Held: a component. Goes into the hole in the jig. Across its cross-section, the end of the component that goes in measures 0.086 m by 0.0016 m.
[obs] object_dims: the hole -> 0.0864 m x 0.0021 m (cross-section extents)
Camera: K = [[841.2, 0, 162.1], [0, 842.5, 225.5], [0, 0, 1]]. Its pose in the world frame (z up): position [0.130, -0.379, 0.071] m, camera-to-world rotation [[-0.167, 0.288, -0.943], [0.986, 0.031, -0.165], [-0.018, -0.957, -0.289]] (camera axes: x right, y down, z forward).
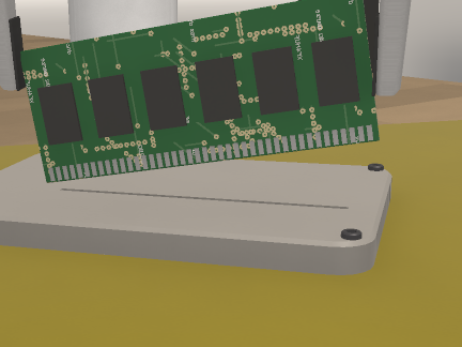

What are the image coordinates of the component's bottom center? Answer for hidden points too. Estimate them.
(203, 162)
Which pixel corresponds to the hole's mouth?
(197, 198)
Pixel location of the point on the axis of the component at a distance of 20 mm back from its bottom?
(190, 83)
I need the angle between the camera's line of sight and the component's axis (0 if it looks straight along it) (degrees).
81
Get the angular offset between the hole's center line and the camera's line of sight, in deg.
75
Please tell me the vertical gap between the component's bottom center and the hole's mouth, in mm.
17.1
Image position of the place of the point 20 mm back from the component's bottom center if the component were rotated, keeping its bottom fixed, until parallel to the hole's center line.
(203, 82)
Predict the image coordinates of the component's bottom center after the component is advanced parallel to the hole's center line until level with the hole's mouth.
(203, 228)
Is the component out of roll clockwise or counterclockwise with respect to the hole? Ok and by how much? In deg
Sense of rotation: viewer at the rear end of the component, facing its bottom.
3° counterclockwise
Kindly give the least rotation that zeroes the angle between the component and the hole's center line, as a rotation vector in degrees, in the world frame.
[-9, 2, 0]
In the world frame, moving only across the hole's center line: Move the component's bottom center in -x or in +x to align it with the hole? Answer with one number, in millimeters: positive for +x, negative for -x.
-29.3
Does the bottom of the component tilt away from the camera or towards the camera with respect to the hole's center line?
Towards
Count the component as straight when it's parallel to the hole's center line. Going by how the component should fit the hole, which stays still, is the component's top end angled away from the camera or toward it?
The top end is angled 3 degrees away from the camera.
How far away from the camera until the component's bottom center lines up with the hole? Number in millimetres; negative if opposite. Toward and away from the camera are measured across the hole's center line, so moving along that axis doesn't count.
29.7
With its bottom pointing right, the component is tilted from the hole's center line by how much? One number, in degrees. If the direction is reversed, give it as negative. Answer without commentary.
9
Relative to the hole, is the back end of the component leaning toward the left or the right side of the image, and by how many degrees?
Toward the left side, 9 degrees
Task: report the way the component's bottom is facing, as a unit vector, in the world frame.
[0.03, 0.16, -0.99]
